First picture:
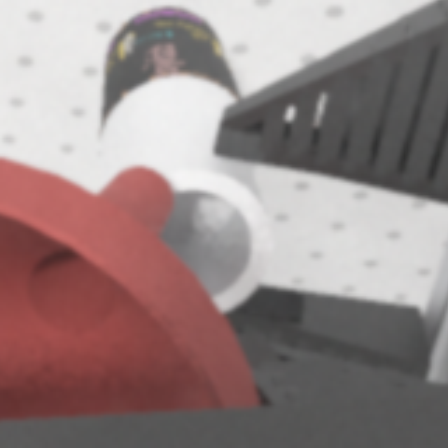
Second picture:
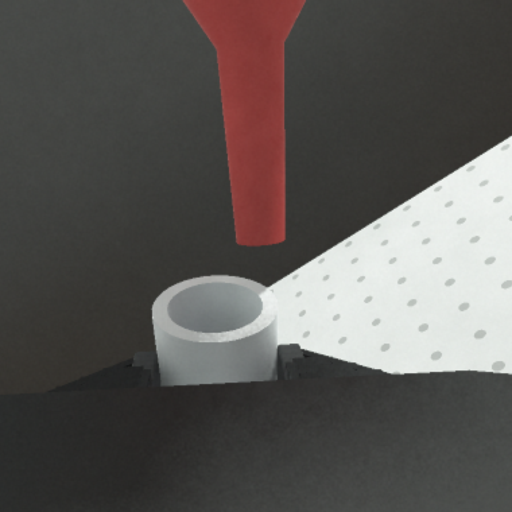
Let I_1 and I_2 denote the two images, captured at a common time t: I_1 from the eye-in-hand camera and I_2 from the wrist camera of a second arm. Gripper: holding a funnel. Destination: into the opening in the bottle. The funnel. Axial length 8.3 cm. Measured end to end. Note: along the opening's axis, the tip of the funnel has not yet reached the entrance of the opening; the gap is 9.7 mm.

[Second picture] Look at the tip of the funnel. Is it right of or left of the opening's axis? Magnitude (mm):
Right, 10.1 mm
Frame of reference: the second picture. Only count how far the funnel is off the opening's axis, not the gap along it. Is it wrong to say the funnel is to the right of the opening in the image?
No
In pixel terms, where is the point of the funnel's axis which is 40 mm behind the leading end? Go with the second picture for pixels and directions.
(249, 35)
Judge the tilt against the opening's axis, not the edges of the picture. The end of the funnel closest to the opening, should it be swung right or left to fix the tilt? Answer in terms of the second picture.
It should be swung left.
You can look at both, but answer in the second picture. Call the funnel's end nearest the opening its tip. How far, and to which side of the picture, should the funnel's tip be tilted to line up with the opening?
3° to the left
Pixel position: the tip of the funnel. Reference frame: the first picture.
(140, 197)
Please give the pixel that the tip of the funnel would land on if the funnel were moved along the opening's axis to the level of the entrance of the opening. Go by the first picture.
(139, 177)
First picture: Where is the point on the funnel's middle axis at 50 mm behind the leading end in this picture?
(42, 332)
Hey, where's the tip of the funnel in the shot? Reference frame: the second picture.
(260, 240)
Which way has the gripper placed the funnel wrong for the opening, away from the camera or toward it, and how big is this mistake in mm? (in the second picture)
Away from the camera, 10.7 mm.
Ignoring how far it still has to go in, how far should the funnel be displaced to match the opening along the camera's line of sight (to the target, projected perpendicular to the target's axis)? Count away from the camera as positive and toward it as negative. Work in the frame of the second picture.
-10.7 mm
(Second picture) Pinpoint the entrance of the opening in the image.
(214, 305)
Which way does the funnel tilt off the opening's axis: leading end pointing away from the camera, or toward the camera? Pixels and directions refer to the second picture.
Toward
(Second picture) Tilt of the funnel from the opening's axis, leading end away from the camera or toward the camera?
Toward
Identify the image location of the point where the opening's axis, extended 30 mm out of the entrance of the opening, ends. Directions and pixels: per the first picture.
(200, 325)
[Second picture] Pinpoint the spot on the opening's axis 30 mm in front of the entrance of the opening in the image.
(207, 165)
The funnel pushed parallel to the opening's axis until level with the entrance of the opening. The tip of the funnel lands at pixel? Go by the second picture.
(260, 279)
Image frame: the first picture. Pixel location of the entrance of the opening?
(189, 247)
